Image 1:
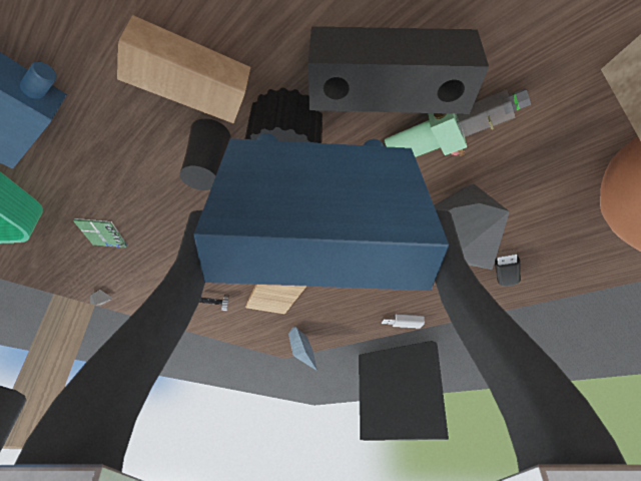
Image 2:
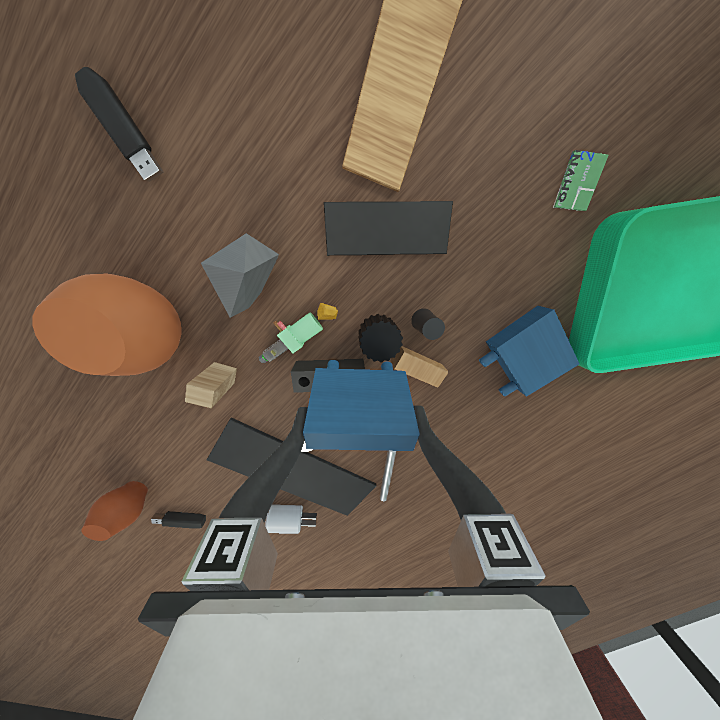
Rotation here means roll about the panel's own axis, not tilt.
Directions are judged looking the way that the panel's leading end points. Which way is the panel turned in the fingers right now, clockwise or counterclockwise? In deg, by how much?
clockwise, 3°
